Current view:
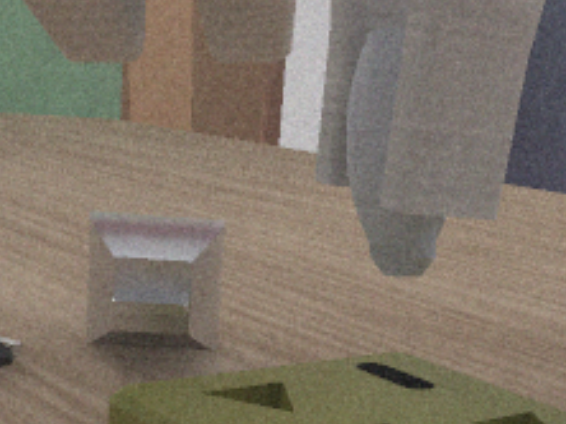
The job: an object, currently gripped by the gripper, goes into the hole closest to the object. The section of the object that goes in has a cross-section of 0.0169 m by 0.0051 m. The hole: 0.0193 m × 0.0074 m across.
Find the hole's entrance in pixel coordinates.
(394, 375)
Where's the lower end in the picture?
(402, 276)
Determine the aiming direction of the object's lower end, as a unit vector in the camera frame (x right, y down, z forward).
[0.01, 1.00, 0.09]
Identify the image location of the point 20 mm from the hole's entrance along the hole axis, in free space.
(405, 274)
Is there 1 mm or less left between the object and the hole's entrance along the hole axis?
no
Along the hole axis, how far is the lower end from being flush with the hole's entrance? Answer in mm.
20 mm
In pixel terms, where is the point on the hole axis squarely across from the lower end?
(404, 277)
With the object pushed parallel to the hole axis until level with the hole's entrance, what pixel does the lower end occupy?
(391, 374)
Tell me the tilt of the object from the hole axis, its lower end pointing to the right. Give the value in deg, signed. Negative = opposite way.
6
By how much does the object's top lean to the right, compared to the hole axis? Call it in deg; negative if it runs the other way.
-6
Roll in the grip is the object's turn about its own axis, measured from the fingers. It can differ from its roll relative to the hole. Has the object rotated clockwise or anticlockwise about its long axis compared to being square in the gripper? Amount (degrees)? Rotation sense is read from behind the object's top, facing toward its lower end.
anticlockwise, 14 deg
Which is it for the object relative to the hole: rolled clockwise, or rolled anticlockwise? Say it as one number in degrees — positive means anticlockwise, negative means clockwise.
-3
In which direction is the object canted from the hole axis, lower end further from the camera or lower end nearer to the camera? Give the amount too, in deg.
nearer, 7 deg
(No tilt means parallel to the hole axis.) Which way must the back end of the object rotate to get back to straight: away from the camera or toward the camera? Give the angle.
Toward the camera, 7°
